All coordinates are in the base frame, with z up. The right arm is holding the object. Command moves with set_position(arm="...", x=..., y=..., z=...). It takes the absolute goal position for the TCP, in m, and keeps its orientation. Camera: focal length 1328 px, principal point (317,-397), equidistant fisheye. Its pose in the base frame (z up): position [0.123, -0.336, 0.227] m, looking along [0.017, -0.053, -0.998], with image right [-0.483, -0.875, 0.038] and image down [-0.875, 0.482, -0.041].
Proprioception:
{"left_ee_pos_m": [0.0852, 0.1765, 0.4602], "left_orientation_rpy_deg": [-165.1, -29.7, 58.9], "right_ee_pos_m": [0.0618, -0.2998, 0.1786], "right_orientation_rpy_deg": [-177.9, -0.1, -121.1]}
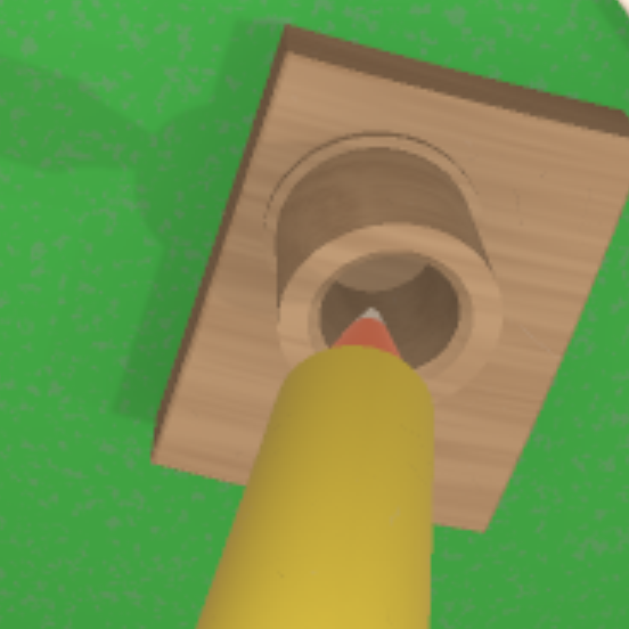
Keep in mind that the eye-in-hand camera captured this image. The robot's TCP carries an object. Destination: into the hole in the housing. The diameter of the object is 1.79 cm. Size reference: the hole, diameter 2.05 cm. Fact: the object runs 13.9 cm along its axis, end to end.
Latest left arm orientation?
[-165.1, -29.7, 58.9]
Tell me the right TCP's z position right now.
0.1786
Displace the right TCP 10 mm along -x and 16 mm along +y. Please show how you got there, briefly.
Now at [0.0618, -0.2998, 0.1786]
Move by [-0.0100, 0.0160, 0.0000]
x: 0.0618 - 0.0100 = 0.0518
y: -0.2998 + 0.0160 = -0.2838
z: 0.1786 + 0.0000 = 0.1786
Answer: set_position(arm="right", x=0.0518, y=-0.2838, z=0.1786)
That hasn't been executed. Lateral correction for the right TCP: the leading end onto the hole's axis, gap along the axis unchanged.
set_position(arm="right", x=0.0565, y=-0.3005, z=0.1786)
